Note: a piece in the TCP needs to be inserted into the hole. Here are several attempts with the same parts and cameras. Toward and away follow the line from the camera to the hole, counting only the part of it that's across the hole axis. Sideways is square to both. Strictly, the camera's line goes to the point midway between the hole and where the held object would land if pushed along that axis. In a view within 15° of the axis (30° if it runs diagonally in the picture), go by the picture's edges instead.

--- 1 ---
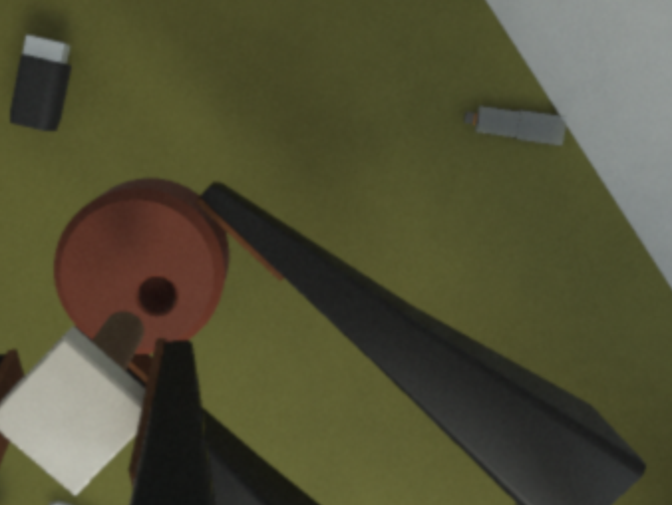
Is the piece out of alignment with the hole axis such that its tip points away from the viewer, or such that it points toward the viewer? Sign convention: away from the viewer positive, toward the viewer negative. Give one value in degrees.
0
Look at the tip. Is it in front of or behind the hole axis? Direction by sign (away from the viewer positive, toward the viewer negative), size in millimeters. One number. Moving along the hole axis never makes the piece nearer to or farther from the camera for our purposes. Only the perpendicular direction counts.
3.9
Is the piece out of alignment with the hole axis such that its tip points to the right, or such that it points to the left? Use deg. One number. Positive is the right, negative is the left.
0
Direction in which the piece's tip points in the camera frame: [-0.01, -0.13, 0.99]

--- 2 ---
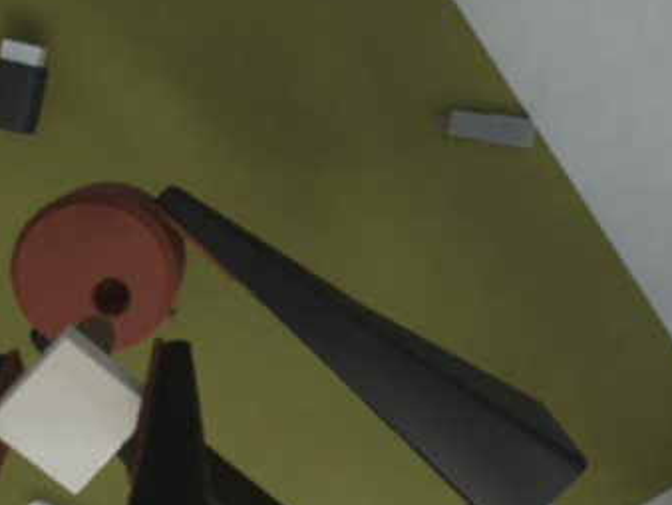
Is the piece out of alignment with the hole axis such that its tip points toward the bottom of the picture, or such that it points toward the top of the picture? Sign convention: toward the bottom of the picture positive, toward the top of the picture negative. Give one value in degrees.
2
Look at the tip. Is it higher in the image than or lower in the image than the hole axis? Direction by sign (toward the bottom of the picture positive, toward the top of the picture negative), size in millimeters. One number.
1.4
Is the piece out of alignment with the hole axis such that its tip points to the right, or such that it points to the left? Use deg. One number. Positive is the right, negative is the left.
-9
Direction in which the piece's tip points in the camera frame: [-0.17, -0.10, 0.98]

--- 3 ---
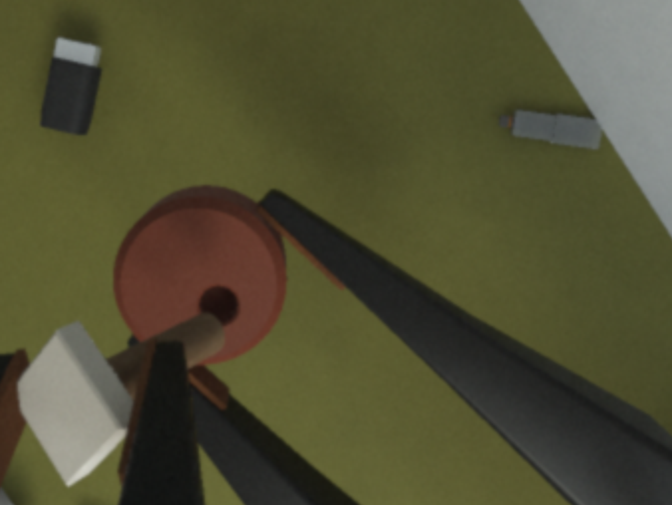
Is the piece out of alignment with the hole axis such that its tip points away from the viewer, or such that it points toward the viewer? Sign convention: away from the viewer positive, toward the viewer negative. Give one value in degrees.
-11
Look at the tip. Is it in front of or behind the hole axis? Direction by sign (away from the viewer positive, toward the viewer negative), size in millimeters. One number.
0.0
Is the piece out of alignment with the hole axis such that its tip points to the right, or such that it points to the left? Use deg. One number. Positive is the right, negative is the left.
31
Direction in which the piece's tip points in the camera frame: [0.52, -0.13, 0.84]

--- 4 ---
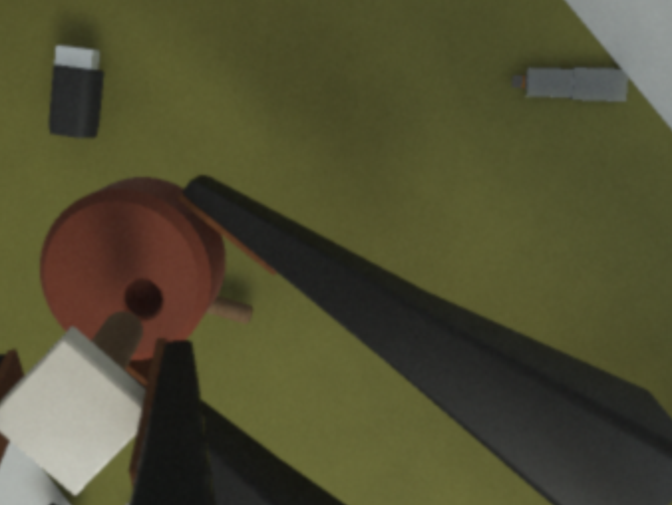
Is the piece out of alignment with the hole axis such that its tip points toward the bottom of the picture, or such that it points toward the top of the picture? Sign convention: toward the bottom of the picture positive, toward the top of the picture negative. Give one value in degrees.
1
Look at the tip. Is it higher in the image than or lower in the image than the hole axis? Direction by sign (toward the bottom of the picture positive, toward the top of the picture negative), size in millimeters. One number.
3.5
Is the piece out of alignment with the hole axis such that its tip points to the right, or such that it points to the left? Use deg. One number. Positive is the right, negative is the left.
-7
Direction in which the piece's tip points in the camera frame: [-0.01, -0.13, 0.99]

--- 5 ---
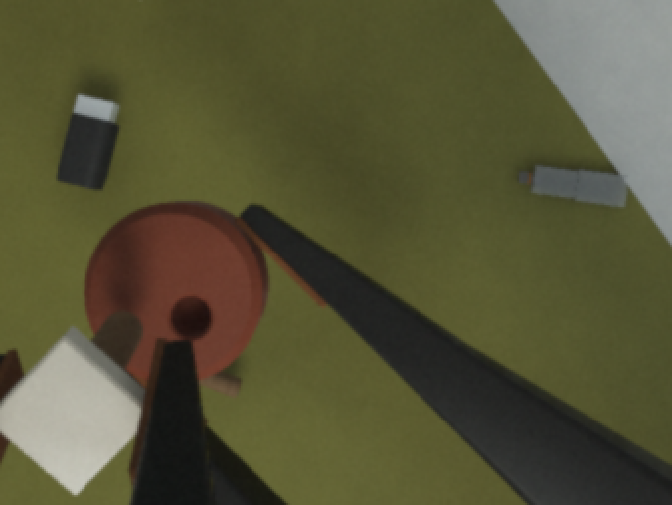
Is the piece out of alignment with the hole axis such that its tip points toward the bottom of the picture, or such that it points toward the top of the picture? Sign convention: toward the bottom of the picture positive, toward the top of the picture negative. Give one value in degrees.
-9
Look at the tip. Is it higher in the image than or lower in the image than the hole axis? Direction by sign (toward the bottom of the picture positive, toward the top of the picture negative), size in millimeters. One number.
1.6
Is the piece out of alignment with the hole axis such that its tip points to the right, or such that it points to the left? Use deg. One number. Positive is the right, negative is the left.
-4
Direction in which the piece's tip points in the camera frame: [-0.01, -0.13, 0.99]

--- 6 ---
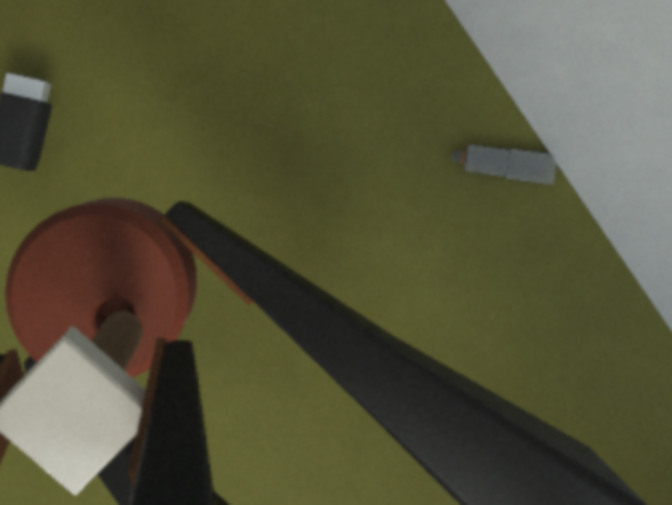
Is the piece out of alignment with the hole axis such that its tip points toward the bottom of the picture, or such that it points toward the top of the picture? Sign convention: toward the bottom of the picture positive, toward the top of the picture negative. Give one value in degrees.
-5
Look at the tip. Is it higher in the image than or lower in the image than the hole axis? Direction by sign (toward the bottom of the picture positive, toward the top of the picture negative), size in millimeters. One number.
1.1
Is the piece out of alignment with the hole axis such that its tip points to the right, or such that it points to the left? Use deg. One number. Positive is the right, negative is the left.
0
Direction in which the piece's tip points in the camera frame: [-0.01, -0.13, 0.99]

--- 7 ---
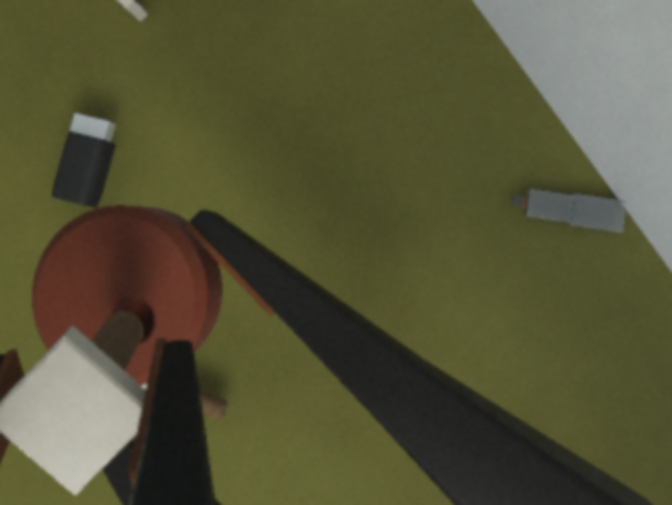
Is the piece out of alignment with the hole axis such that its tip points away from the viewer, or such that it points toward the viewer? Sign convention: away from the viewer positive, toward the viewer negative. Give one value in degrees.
1
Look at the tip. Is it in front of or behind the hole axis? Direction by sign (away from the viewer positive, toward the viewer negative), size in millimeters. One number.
1.1
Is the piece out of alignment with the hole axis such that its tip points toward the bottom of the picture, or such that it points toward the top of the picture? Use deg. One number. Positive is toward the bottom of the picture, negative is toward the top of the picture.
-13
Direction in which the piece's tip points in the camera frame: [-0.01, -0.13, 0.99]

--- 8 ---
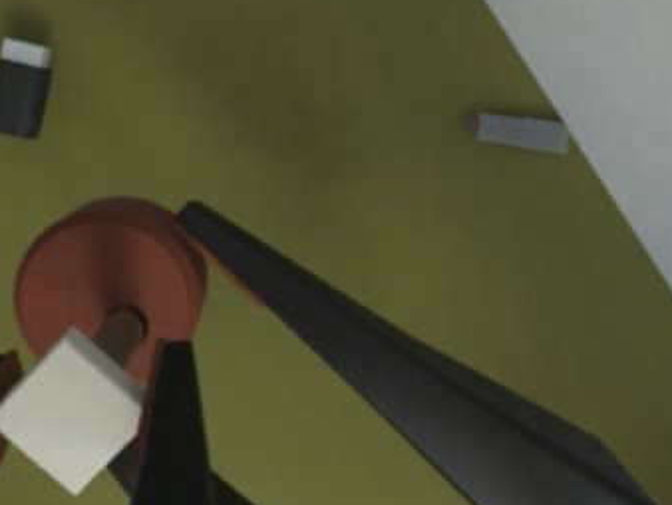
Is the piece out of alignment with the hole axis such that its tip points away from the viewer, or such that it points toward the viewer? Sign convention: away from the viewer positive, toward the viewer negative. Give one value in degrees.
0
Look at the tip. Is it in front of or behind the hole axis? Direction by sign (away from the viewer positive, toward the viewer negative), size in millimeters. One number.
0.0
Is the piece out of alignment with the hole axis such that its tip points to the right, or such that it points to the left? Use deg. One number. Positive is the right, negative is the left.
0
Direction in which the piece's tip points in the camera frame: [-0.01, -0.13, 0.99]
